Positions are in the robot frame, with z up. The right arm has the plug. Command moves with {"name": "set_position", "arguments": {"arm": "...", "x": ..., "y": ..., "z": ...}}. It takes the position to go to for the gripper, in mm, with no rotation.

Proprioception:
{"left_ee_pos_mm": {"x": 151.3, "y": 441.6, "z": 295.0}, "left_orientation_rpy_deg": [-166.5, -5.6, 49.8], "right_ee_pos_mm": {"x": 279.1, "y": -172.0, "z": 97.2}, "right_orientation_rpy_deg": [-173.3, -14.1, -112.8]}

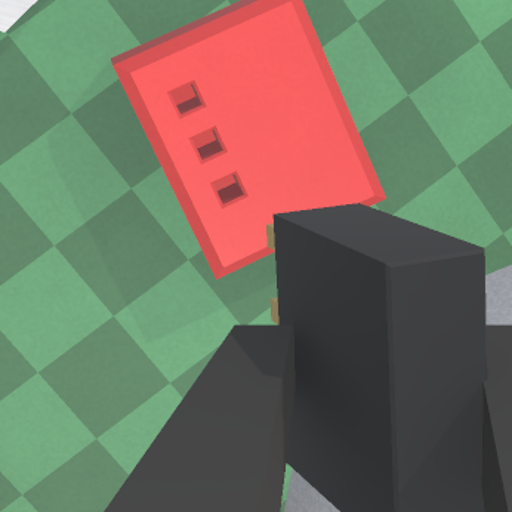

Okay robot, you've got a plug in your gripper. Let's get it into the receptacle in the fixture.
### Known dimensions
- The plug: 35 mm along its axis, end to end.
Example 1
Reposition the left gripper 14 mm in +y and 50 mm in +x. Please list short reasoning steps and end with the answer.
Now at {"x": 151.3, "y": 441.6, "z": 295.0}
Move by {"x": 50.0, "y": 14.0, "z": 0.0}
x: 151.3 + 50.0 = 201.3
y: 441.6 + 14.0 = 455.6
z: 295.0 + 0.0 = 295.0
Final answer: {"name": "set_position", "arguments": {"arm": "left", "x": 201.3, "y": 455.6, "z": 295.0}}
